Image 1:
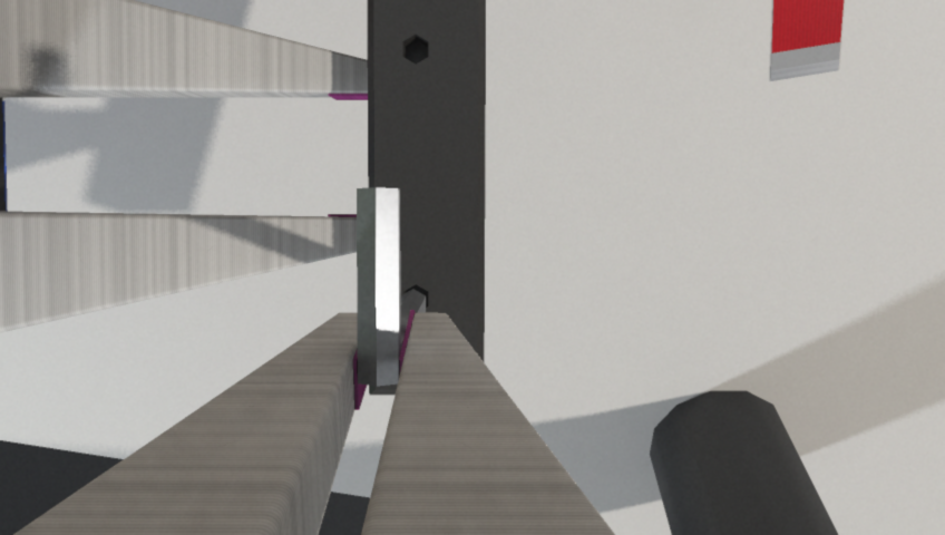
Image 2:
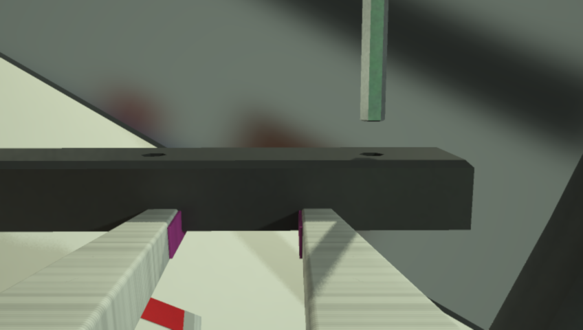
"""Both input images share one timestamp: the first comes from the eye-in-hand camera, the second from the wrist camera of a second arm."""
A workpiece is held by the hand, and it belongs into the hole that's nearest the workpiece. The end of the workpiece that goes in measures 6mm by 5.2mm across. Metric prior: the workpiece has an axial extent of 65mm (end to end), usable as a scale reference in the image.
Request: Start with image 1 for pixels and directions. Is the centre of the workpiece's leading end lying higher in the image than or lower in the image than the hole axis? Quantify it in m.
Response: 0.0000 m
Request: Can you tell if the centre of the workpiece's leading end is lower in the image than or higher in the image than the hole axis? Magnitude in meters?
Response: 0.0000 m
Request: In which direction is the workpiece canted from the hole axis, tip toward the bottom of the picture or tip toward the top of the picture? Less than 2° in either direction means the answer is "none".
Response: none
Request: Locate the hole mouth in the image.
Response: (415, 298)
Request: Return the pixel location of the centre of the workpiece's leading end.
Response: (413, 303)
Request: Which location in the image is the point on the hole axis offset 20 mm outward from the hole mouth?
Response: (408, 310)
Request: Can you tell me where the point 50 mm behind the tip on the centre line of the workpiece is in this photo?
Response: (388, 343)
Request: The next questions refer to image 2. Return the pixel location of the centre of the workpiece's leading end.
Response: (372, 120)
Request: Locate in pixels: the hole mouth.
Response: (371, 154)
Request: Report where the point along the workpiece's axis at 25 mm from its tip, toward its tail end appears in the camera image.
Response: (375, 13)
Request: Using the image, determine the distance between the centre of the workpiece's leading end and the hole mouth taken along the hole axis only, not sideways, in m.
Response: 0.0081 m
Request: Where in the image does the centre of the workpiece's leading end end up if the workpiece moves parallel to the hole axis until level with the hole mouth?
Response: (371, 154)
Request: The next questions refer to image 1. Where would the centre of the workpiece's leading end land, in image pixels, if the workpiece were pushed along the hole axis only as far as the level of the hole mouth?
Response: (415, 298)
